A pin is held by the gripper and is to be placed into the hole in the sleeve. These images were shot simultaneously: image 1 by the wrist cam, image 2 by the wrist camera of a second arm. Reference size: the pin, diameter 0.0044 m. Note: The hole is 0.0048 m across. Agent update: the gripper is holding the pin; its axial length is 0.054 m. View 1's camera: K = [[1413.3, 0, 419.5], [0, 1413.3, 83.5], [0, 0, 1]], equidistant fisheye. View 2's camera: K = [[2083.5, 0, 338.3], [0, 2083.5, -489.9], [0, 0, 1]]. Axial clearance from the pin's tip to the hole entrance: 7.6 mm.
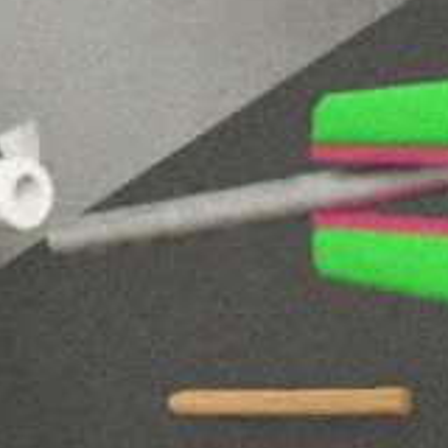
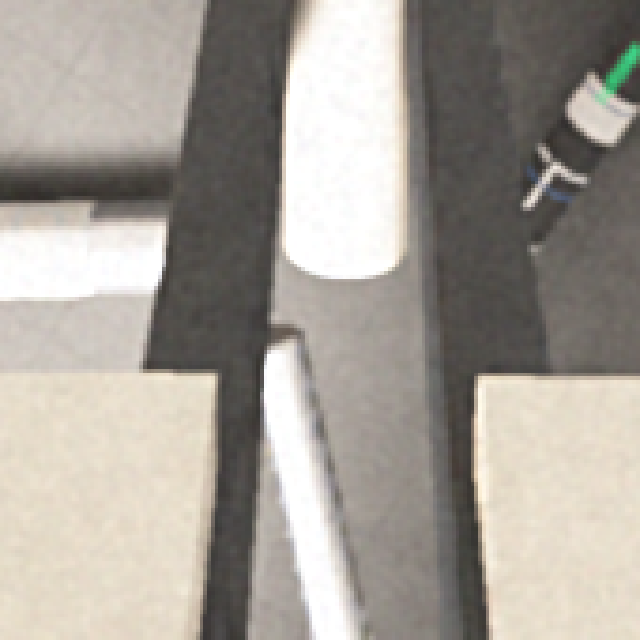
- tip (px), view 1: (56, 239)
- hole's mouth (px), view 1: (27, 193)
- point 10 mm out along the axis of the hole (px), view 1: (85, 191)
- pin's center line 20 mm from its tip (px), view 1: (206, 214)
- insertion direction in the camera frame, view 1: [-0.84, 0.08, 0.53]
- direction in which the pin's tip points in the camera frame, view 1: [-0.92, 0.19, 0.35]
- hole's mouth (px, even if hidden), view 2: (346, 251)
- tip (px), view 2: (273, 334)
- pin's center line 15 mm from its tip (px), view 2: (316, 525)
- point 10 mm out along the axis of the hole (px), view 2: (344, 386)
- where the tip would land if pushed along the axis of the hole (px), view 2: (275, 234)
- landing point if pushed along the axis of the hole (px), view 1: (13, 240)
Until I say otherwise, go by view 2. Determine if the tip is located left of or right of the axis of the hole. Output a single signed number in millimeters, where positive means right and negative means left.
-5.2
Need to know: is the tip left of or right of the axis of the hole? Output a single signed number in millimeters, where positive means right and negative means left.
-5.2
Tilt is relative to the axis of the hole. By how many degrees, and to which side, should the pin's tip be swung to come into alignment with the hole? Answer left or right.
13 degrees, right
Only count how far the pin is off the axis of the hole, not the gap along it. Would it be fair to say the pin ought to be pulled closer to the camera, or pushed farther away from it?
pulled
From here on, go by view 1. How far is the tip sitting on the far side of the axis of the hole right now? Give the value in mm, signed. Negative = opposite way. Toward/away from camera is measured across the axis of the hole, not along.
-2.5
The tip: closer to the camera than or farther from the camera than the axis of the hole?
closer
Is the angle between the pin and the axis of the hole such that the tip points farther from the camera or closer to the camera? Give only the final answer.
closer
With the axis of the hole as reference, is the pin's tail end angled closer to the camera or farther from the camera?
farther
